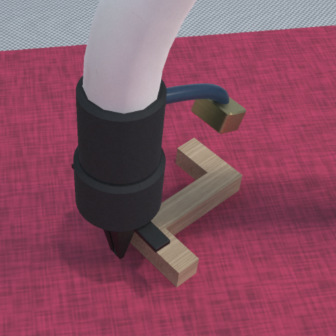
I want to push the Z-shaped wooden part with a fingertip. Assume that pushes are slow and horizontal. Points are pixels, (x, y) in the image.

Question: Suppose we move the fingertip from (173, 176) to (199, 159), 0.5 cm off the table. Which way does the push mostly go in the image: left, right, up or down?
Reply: right

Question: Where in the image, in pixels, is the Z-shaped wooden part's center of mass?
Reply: (186, 206)

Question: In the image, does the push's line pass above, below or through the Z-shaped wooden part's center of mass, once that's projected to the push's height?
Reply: Above it

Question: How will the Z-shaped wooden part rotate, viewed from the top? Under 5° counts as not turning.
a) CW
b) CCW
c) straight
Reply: a
